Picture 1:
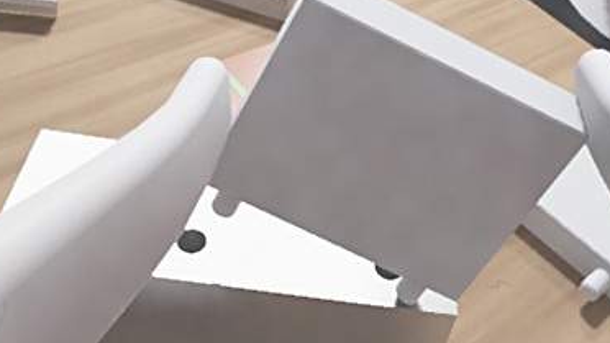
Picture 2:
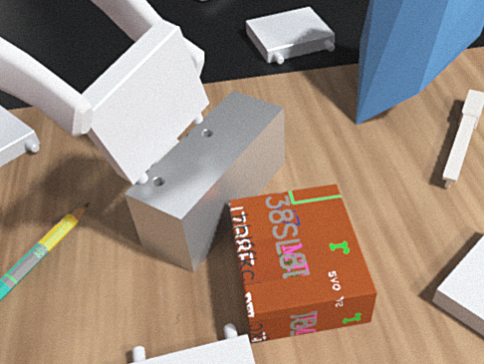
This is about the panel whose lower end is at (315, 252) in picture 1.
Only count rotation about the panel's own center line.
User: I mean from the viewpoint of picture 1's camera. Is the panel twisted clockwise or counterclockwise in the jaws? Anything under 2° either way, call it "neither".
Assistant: Clockwise
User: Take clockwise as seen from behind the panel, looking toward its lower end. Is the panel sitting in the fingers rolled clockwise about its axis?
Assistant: Yes
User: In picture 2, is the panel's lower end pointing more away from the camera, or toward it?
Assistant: Away
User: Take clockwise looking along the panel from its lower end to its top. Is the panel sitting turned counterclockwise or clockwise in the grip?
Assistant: Counterclockwise
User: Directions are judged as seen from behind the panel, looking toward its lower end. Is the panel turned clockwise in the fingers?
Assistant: Yes
